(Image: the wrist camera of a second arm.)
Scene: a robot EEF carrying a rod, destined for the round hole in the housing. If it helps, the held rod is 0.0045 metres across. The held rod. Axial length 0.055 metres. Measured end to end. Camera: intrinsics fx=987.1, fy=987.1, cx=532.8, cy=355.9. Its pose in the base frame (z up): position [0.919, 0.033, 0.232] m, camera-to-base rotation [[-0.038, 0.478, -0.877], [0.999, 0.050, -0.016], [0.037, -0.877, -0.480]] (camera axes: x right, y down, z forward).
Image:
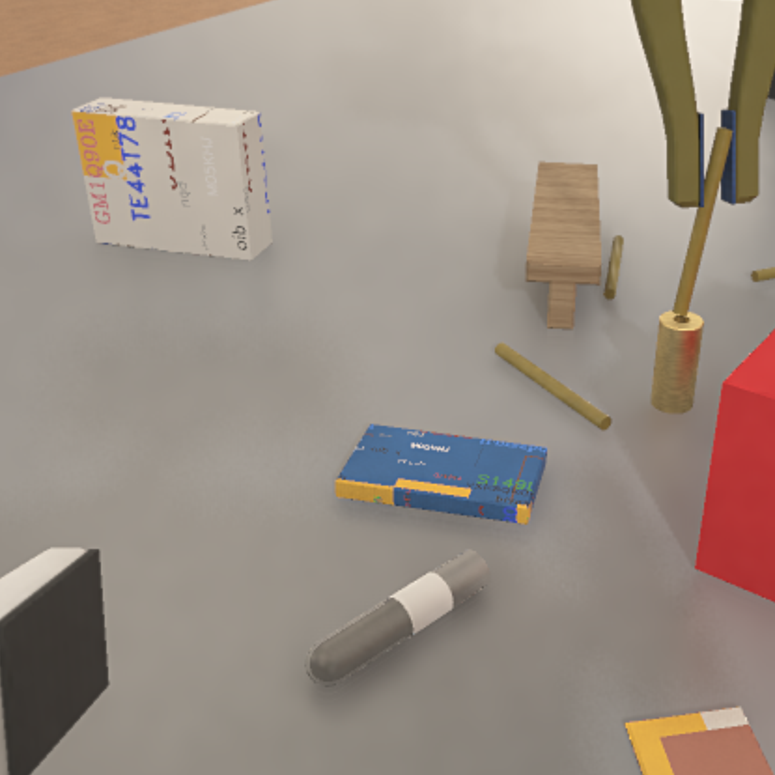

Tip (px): (679, 312)
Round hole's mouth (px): (681, 319)
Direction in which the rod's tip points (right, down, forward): [-0.17, 0.92, 0.36]
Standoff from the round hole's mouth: 1.2 mm
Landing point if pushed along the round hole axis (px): (679, 316)
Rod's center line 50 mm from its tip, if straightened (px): (699, 147)

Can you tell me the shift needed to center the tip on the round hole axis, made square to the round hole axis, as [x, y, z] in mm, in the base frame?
[1.9, 0.5, 0.0]

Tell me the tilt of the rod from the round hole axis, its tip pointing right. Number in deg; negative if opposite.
-7

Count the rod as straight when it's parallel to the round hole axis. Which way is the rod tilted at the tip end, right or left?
Left

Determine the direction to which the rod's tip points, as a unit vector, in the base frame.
[0.13, -0.13, -0.98]

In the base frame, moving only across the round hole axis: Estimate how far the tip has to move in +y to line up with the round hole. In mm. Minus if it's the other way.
0.5

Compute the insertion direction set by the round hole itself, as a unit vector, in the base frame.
[0.00, 0.00, -1.00]

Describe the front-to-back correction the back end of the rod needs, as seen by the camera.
Leaning toward the camera

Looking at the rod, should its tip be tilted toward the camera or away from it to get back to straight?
away

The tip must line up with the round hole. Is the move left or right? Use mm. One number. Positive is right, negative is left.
0.8

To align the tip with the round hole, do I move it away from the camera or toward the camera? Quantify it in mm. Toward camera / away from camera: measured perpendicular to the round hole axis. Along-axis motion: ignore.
Toward, 1.8 mm
